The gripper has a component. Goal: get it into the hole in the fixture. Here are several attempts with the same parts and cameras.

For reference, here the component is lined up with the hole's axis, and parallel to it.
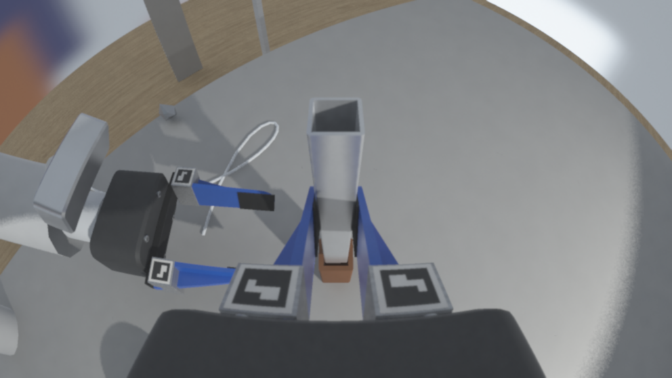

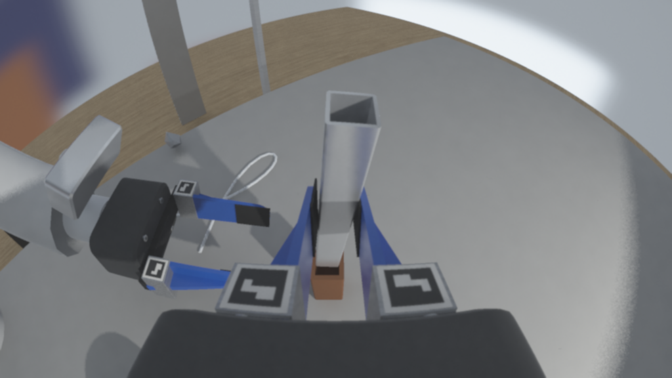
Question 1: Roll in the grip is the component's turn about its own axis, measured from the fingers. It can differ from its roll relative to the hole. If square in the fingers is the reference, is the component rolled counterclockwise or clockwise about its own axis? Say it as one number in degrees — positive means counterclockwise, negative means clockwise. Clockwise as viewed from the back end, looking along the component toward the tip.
0
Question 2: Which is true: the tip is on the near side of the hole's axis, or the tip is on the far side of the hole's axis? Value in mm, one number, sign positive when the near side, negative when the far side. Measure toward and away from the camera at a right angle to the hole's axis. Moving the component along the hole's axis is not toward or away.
-0.5
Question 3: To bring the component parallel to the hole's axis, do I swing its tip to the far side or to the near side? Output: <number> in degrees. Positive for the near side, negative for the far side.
9
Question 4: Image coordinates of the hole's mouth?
[327, 264]
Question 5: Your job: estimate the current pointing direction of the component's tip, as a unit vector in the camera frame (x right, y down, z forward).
[-0.08, 0.54, 0.83]

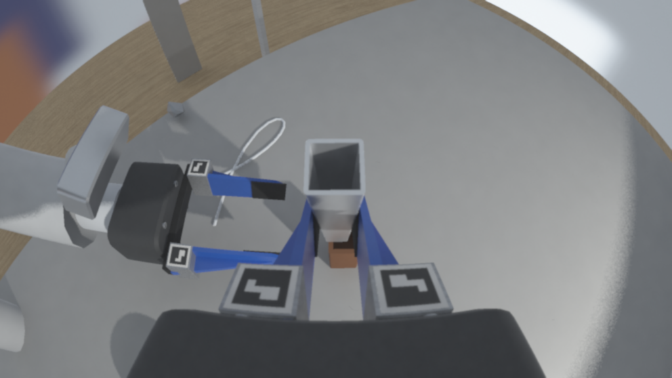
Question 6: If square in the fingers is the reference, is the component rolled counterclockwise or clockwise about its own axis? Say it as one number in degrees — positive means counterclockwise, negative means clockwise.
0
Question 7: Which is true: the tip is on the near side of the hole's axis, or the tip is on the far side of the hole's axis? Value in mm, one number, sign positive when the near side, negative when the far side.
-0.2
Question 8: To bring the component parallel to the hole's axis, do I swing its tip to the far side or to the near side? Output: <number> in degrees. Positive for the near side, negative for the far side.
14
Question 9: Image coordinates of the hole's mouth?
[344, 238]
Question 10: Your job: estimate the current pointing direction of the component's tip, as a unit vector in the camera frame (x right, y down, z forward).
[0.01, 0.28, 0.96]

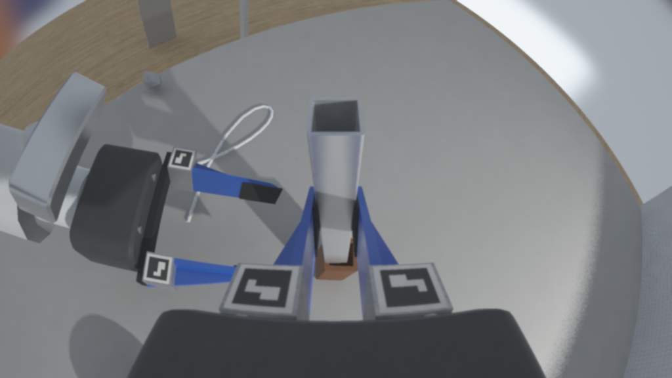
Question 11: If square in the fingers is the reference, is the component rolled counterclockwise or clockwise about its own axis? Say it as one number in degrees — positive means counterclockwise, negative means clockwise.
0
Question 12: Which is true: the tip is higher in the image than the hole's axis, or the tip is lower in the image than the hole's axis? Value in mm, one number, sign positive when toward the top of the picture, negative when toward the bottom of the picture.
0.4
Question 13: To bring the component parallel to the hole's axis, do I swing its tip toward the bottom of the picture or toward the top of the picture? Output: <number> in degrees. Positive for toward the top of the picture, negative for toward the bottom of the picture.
3
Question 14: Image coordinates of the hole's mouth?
[341, 254]
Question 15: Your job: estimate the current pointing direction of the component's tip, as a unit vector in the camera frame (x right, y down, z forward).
[0.00, 0.51, 0.86]

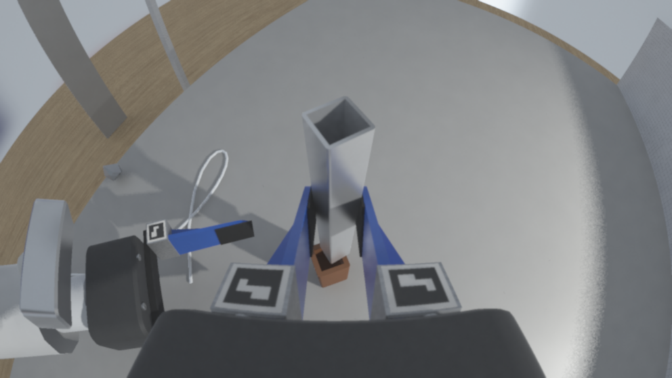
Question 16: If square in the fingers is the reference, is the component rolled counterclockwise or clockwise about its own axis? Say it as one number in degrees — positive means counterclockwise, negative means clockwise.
31
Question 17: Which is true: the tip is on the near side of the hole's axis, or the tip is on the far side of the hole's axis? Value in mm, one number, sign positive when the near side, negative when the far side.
-2.5
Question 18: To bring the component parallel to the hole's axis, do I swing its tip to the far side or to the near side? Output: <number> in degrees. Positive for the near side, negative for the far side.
2
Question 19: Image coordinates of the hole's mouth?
[328, 256]
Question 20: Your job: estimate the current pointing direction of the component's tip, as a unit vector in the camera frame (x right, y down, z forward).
[-0.01, 0.48, 0.88]
